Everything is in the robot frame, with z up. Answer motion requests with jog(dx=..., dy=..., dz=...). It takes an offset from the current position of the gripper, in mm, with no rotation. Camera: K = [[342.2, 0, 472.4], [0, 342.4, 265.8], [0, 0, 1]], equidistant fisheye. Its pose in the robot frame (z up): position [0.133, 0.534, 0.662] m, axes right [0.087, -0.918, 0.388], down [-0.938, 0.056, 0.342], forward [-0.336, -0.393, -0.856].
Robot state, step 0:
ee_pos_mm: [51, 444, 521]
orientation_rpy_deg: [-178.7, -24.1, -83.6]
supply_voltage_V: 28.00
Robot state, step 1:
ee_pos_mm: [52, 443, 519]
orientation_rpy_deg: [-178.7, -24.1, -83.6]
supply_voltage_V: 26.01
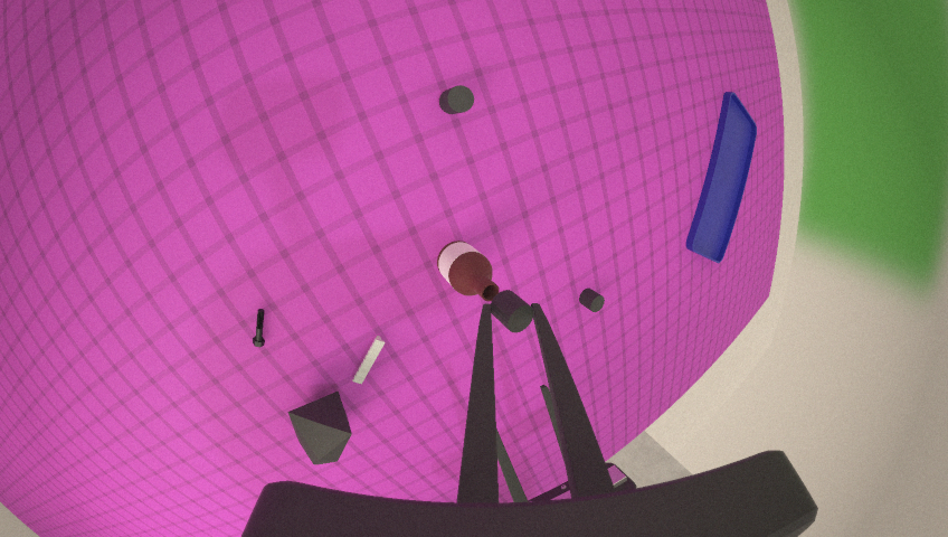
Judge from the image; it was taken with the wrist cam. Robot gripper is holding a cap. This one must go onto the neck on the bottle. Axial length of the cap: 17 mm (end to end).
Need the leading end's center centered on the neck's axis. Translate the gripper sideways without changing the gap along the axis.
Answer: jog(dx=3, dy=3, dz=0)

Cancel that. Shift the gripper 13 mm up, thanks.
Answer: jog(dx=0, dy=0, dz=13)

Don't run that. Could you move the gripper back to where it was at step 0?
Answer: jog(dx=-1, dy=1, dz=2)
